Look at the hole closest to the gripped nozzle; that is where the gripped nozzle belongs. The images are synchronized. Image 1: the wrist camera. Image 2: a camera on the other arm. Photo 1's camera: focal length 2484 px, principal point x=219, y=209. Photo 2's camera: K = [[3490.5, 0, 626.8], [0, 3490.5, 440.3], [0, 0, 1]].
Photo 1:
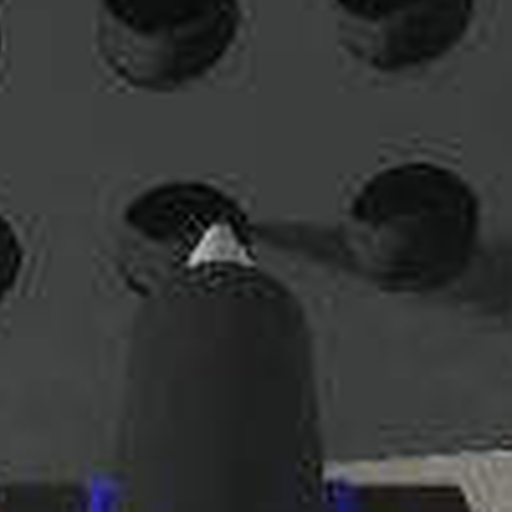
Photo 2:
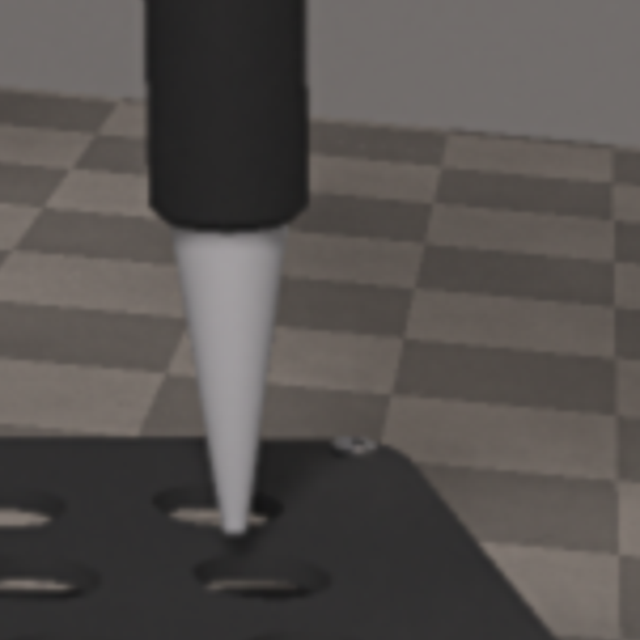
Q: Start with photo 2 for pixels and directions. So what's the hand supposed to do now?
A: Swing the gripped nozzle's back end 5 degrees right and 4 degrees away from the camera, pivoting on its tip. Shift the gripped nozzle 3 mm right and 2 mm toward the camera. Then push it straight in.
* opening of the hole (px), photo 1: x=183, y=246
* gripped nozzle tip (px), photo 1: x=219, y=235
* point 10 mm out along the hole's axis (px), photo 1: x=188, y=293
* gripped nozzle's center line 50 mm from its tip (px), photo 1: x=219, y=464
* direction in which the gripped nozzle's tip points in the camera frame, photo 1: [0.00, -0.27, 0.96]
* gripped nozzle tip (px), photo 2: x=234, y=528
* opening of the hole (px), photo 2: x=262, y=576
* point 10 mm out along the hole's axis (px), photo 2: x=271, y=460
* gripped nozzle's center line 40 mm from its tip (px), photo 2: x=226, y=57
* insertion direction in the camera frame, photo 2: [-0.10, 0.96, 0.27]
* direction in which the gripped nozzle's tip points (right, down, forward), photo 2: [-0.02, 0.94, 0.34]
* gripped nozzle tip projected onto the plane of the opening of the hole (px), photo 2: x=232, y=564
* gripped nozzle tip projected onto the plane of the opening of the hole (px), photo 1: x=217, y=220
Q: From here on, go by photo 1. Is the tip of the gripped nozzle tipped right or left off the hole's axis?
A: right
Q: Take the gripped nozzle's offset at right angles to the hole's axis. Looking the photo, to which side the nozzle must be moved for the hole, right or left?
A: Left
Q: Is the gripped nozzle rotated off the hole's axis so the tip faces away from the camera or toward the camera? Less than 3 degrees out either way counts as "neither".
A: away
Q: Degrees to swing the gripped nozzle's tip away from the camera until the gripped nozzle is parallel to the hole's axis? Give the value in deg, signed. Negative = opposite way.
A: -5
